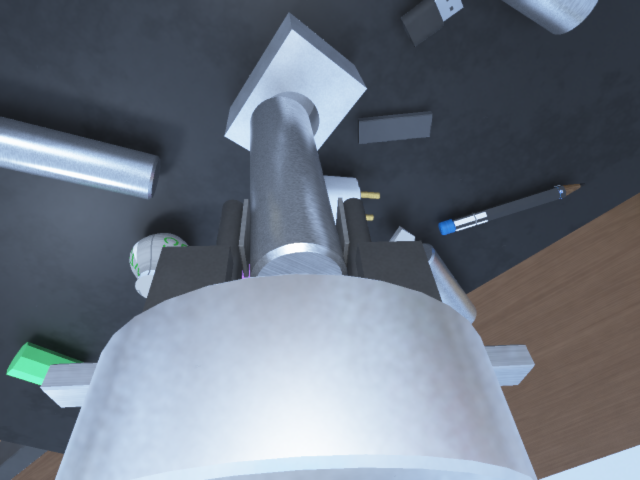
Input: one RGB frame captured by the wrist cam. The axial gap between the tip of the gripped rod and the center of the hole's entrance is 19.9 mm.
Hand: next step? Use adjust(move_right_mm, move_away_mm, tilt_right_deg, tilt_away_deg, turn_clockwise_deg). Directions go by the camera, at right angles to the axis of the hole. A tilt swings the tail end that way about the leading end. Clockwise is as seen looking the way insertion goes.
adjust(4.9, 7.5, -2, -2, 0)
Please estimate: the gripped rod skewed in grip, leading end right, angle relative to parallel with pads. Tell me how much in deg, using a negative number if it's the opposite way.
-4
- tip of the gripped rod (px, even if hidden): (280, 124)
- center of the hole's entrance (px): (289, 121)
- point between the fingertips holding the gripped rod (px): (293, 214)
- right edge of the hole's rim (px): (319, 120)
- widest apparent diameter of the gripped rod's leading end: 53 px
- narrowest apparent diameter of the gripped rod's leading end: 49 px
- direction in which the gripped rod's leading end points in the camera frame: [-0.13, -0.67, 0.73]
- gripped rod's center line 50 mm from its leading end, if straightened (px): (282, 181)
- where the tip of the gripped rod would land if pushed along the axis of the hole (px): (279, 107)
